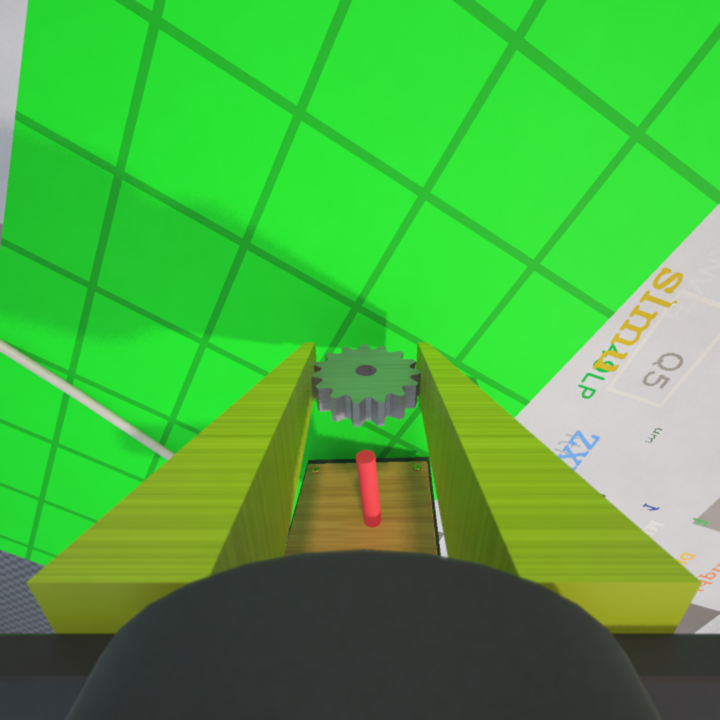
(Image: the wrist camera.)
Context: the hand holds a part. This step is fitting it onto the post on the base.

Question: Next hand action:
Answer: Tilt the part's rear end 5° to the left and 3° away from the viewer, pivoting on its leading end. Shift the part 3.1 mm to the left and 10.5 mm toward the viewer. Then slide it straight on.
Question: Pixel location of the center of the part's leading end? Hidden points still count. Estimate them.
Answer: (366, 392)
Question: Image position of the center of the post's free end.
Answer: (365, 456)
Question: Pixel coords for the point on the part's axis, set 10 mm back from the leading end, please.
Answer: (365, 371)
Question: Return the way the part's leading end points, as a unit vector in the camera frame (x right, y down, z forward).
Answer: [0.00, 0.87, 0.50]
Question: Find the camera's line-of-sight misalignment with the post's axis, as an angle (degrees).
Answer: 49°
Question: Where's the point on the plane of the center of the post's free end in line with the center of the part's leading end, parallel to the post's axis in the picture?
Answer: (370, 439)
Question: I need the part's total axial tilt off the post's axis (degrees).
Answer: 6°
